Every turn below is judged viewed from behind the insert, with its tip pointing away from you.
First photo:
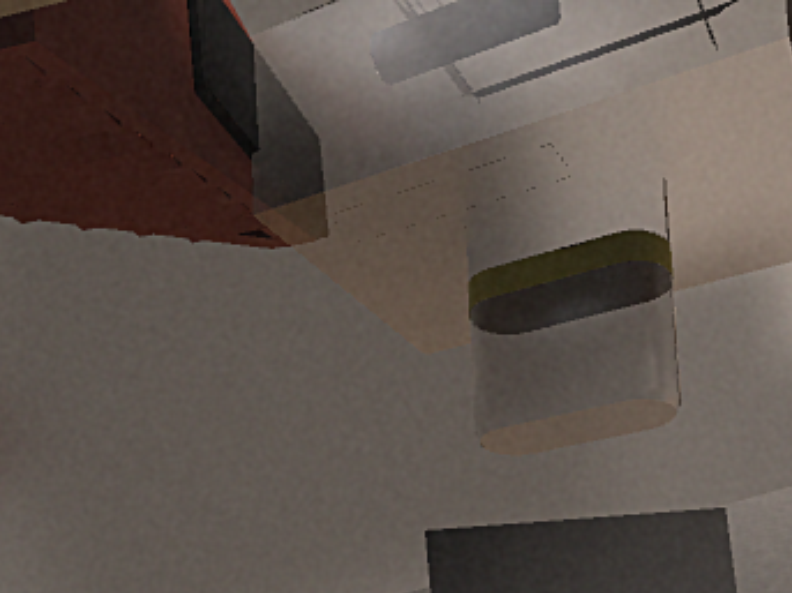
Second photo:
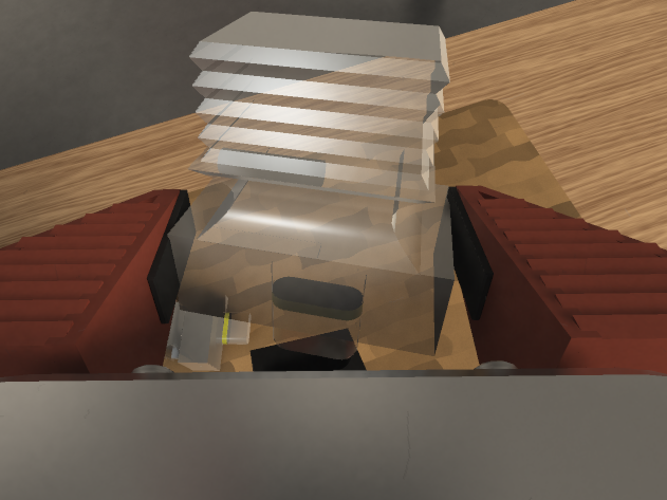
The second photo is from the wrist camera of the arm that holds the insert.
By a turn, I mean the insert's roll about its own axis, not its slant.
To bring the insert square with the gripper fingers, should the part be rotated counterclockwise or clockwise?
Counterclockwise

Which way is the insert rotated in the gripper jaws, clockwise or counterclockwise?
Clockwise
